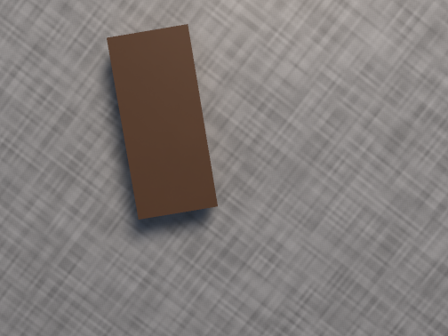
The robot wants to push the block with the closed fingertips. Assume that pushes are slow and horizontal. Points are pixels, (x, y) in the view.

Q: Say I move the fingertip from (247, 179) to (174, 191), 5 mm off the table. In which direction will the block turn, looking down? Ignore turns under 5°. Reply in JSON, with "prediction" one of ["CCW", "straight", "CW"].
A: {"prediction": "CW"}
